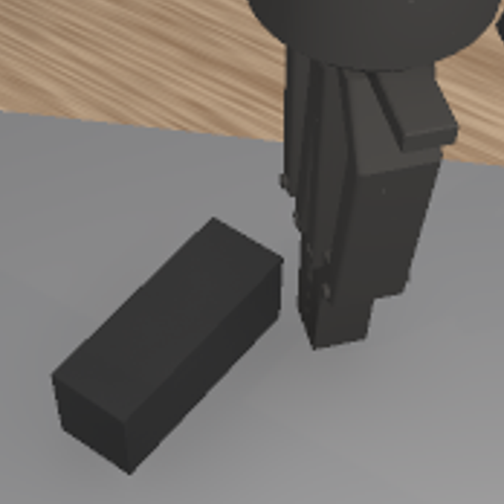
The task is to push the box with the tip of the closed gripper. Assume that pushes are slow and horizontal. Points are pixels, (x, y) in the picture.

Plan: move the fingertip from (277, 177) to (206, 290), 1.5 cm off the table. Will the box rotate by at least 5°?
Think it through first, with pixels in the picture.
In the picture, it goes mostly down.
The center of mass is at (172, 343).
The push's line passes through the center of mass.
Pushing down, through the center of mass, slides it with almost no turn.
Answer: No
